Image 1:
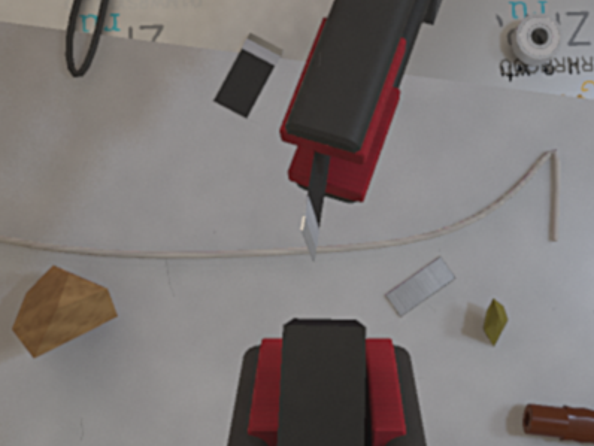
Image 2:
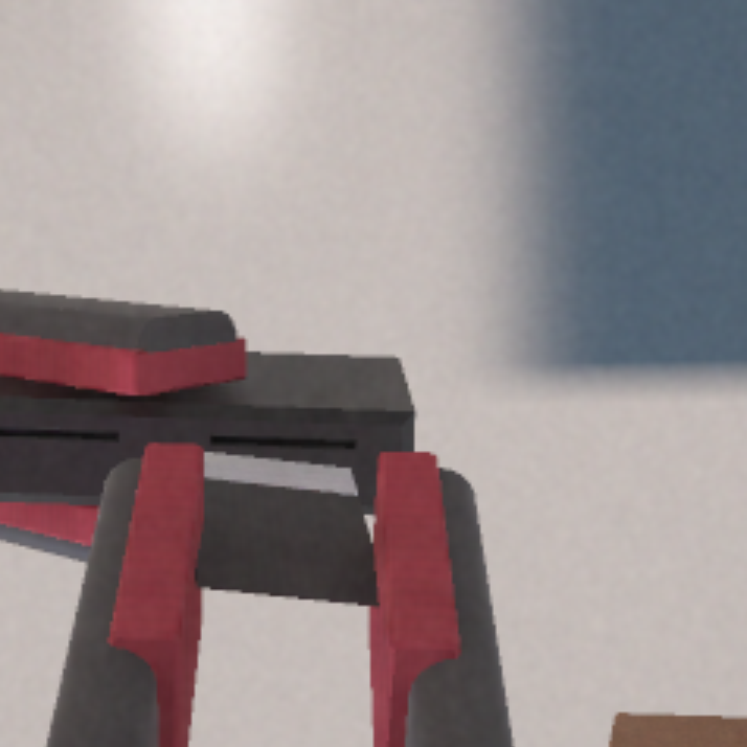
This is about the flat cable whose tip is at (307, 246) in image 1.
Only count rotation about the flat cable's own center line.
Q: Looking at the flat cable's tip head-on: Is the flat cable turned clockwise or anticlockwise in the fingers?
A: anticlockwise

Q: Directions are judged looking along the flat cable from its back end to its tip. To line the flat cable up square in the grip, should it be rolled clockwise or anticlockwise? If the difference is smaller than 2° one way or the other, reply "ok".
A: anticlockwise
